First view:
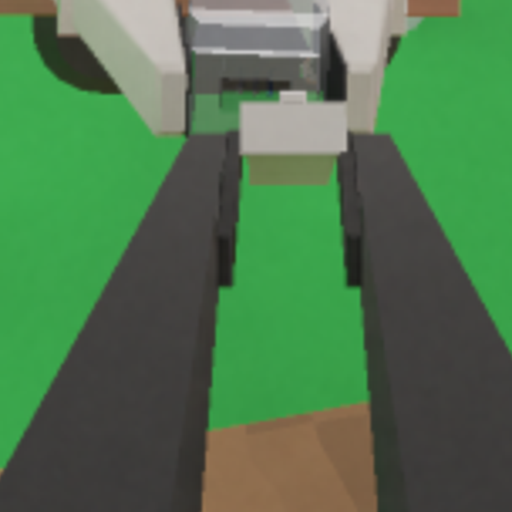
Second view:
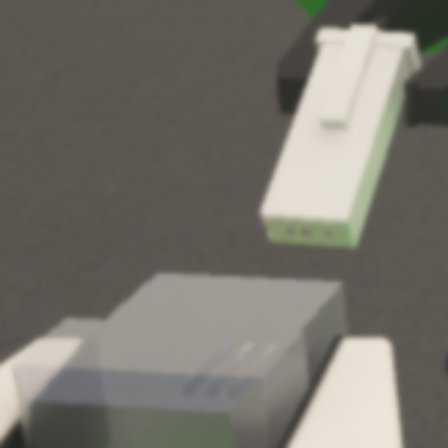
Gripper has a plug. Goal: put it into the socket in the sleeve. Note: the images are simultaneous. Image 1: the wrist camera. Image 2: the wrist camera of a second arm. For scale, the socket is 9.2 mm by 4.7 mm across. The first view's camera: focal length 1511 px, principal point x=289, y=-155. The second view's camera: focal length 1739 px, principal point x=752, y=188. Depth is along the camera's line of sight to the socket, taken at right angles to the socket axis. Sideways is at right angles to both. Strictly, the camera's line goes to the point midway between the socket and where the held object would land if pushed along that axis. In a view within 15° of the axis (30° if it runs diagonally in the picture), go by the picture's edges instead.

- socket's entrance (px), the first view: x=254, y=96
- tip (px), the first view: x=288, y=165
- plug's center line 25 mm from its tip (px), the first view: x=292, y=130
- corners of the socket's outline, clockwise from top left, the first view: x=220, y=78, x=290, y=80, x=289, y=115, x=219, y=112
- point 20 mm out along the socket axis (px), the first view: x=251, y=154
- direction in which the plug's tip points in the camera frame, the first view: [-0.02, 0.34, 0.94]
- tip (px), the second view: x=307, y=232
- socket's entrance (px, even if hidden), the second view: x=258, y=339
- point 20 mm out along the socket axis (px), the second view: x=335, y=254
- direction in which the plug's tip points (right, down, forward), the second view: [-0.11, 0.76, -0.64]
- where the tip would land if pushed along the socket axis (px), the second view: x=210, y=332
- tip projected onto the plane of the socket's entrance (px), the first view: x=288, y=94
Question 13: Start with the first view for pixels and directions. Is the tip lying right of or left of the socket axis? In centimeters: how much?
right, 0.44 cm
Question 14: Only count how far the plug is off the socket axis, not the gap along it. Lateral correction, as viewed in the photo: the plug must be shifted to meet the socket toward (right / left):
Left
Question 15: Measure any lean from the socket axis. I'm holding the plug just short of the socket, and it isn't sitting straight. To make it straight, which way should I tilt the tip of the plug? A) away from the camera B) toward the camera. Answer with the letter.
B
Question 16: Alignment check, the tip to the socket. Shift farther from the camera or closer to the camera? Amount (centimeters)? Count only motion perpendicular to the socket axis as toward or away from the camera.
farther, 0.05 cm
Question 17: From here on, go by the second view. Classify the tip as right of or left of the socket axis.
left
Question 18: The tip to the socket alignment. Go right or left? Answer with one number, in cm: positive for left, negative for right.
-0.35
